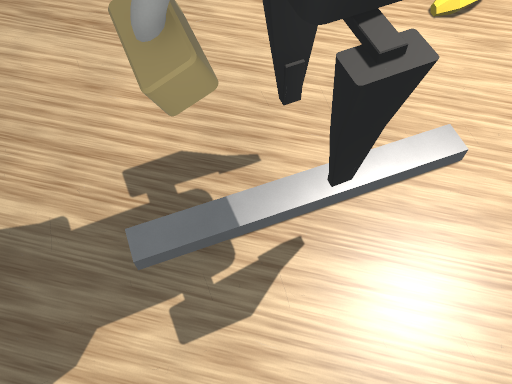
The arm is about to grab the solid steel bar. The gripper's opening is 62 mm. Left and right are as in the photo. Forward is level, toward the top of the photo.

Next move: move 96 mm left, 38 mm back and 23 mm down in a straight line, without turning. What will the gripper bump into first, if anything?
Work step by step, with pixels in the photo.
Path of the gripper's tip: (313, 138) to (161, 208)
Height above the table: 57 mm to 35 mm
Nothing is in the way.
Answer: Nothing
